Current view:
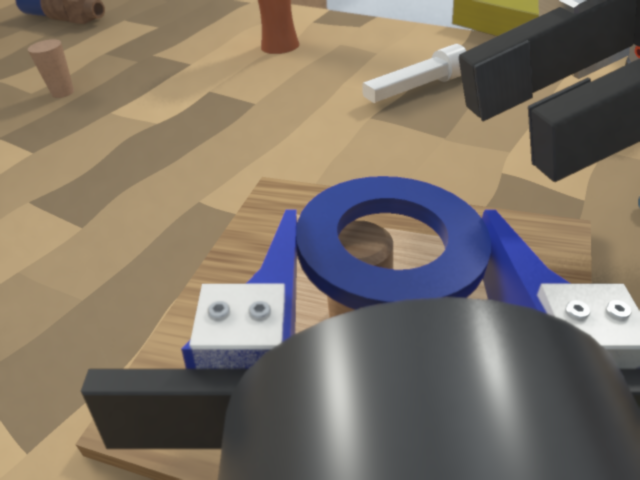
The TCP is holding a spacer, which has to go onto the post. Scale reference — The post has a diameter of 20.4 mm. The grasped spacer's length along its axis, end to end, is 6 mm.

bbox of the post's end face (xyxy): [328, 220, 386, 257]
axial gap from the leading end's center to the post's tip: 3.8 mm
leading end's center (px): [390, 246]
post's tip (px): [357, 238]
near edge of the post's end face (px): [357, 258]

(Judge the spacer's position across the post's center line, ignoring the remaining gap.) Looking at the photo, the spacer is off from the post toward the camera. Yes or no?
Yes

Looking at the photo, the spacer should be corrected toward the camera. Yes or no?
No
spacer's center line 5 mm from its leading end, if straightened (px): [390, 232]
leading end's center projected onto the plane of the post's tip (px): [390, 257]

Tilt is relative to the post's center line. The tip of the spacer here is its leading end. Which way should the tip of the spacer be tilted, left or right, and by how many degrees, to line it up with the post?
Right, 4.9 degrees

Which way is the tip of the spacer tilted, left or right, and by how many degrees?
Left, 4.9 degrees
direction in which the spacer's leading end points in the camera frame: [0.00, 0.76, 0.64]
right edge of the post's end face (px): [386, 237]
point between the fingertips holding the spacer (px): [388, 228]
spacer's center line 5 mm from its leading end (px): [392, 232]
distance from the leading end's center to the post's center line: 12.2 mm
